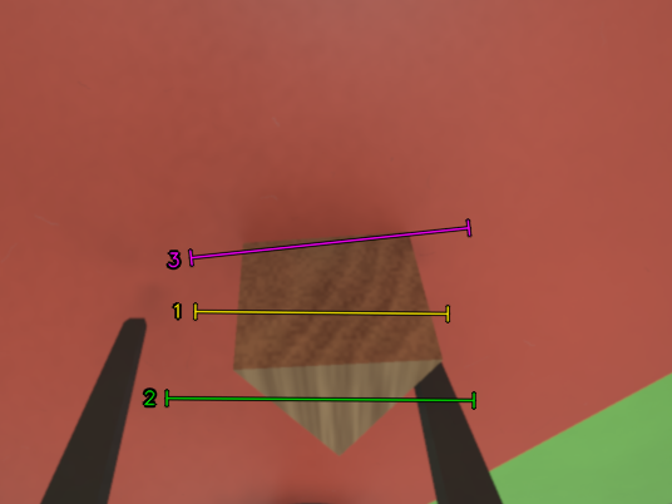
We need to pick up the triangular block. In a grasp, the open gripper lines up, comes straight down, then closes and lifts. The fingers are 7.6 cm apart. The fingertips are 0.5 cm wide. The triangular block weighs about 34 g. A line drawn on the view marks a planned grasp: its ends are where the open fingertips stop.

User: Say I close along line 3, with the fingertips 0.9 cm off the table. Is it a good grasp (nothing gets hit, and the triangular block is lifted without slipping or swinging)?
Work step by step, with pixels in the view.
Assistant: Open fingertips: (191, 257) and (468, 227)
Way in: clear.
Between the pads: nothing. They close 0.3 cm to the side of it.
Answer: No
